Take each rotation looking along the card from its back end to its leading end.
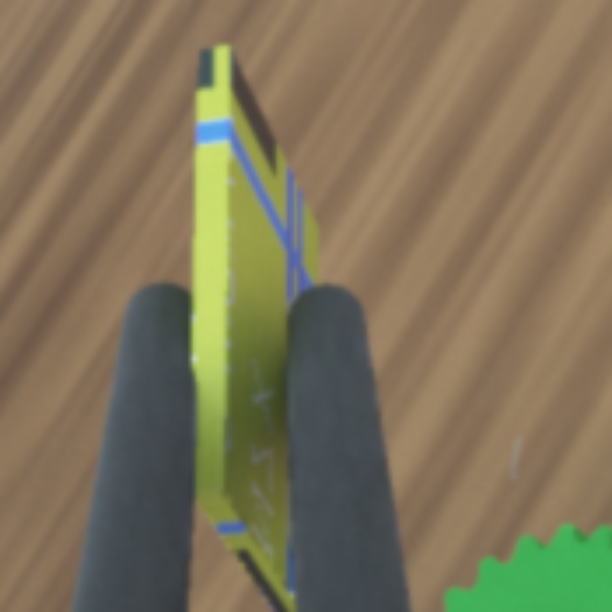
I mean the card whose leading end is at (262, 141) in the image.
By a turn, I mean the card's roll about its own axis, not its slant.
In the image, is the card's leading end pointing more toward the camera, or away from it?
away

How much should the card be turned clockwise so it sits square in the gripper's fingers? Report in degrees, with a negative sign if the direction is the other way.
16
